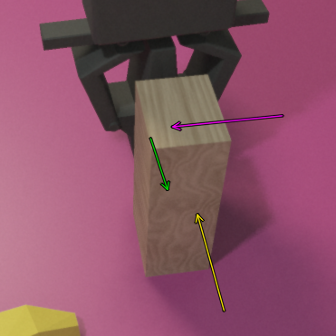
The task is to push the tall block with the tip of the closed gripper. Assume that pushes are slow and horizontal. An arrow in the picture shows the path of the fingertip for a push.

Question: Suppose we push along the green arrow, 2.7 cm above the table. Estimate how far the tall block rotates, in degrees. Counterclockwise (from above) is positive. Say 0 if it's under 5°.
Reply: 0
